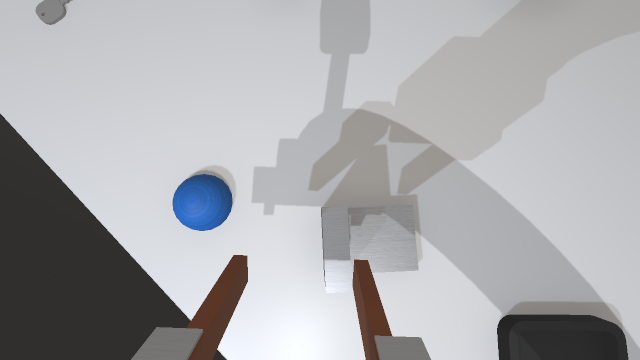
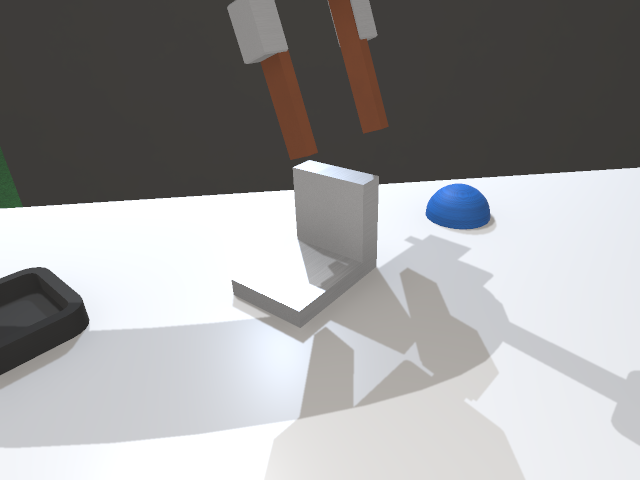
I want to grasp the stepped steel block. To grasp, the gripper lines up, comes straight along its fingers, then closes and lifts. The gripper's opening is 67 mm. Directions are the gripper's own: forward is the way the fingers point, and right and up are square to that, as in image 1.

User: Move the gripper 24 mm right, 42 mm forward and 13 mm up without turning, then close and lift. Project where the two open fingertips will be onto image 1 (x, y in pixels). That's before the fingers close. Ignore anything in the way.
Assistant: [293, 225] and [379, 229]

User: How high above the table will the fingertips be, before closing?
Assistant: 44 mm

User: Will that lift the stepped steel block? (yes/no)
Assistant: yes

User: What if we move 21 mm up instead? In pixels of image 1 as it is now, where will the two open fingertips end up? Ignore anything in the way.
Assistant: [247, 237] and [355, 242]

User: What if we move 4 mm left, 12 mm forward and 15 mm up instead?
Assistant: [246, 237] and [346, 241]

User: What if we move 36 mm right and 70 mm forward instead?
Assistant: [309, 227] and [385, 230]

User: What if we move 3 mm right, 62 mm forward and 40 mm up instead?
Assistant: [269, 184] and [351, 187]

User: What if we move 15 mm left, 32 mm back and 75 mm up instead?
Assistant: [193, 157] and [338, 163]

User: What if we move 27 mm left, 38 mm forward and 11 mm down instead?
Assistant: [226, 253] and [311, 256]

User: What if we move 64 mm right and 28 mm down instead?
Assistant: [346, 309] and [447, 313]

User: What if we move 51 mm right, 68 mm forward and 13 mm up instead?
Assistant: [326, 214] and [404, 217]
